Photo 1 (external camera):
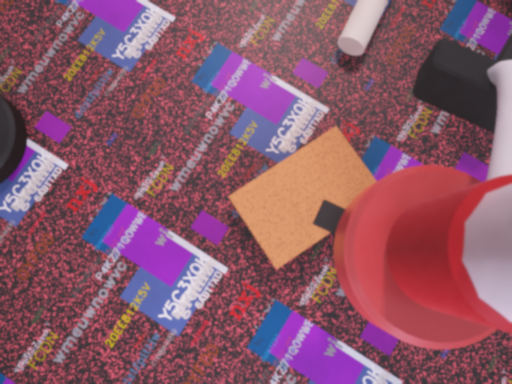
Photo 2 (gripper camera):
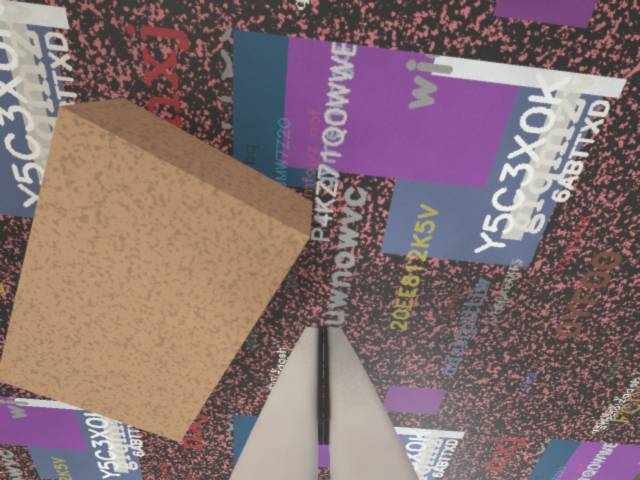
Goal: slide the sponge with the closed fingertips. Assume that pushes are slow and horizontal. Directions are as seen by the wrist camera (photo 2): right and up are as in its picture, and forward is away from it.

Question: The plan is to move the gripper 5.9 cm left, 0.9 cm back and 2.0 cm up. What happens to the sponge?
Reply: It slides along with almost no turn.

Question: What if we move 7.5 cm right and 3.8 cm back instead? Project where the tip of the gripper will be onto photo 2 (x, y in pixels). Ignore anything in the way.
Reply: (609, 377)

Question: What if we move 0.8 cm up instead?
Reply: (323, 315)
